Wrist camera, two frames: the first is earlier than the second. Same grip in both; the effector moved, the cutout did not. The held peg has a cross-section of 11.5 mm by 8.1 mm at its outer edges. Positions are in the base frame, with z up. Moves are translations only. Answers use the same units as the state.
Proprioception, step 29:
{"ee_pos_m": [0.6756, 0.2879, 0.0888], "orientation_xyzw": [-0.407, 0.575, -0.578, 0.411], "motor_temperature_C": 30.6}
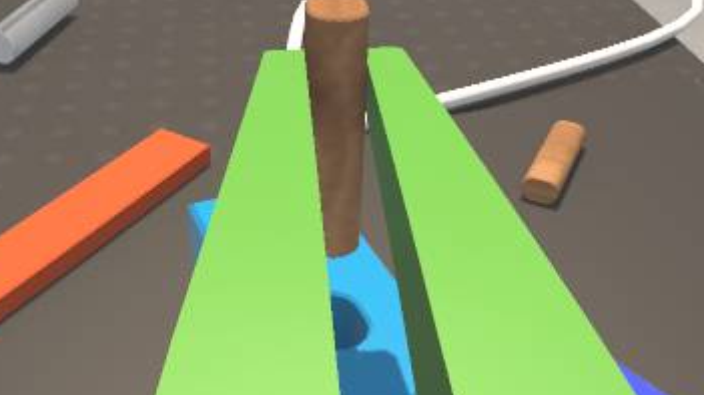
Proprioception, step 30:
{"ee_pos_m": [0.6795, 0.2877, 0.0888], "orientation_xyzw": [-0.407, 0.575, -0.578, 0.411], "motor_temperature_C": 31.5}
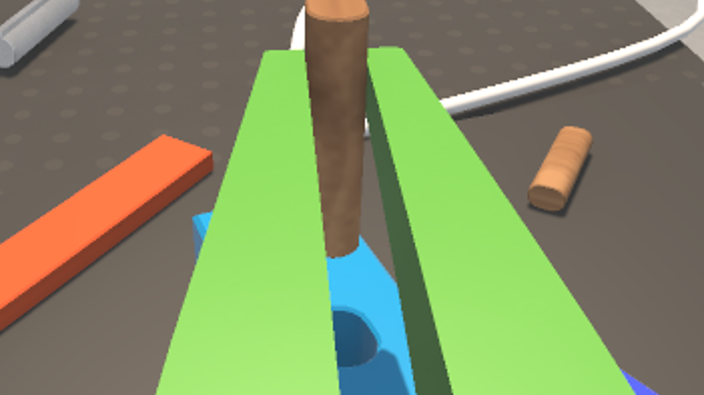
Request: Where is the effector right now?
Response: [0.6795, 0.2877, 0.0888]
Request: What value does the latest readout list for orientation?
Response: [-0.407, 0.575, -0.578, 0.411]
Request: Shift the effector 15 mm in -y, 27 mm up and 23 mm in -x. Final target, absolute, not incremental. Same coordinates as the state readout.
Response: [0.6565, 0.2727, 0.1158]
